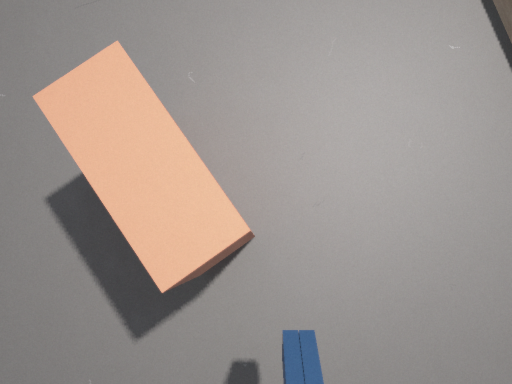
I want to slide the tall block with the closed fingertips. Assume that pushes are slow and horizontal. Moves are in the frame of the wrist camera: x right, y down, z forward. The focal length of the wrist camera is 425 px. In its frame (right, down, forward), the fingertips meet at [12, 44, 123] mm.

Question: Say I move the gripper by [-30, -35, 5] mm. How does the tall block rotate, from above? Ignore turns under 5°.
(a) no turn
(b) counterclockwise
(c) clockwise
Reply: a
